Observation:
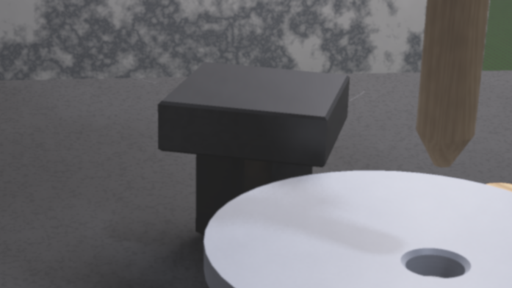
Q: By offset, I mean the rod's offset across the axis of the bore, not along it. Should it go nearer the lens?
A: Yes
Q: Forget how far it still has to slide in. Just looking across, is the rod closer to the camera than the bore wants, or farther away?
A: farther away
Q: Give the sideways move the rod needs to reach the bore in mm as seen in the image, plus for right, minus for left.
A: +0.9 mm
